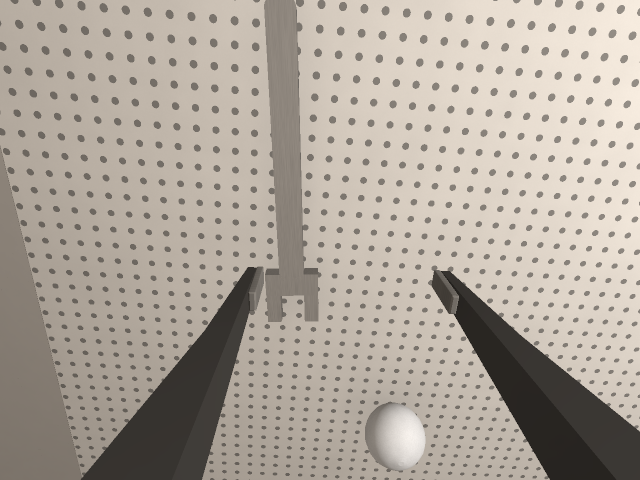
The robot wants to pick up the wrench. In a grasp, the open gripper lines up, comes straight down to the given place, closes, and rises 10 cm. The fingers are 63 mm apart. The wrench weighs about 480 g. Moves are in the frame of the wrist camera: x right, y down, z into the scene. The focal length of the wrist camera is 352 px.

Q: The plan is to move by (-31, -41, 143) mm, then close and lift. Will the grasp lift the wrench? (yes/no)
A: yes

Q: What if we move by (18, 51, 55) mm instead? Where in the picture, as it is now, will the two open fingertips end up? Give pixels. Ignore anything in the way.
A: (314, 360) and (432, 361)

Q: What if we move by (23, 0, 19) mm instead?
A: (325, 270) and (472, 273)

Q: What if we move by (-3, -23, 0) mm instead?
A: (256, 213) and (424, 217)

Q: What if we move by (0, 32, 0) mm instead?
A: (264, 360) and (432, 362)
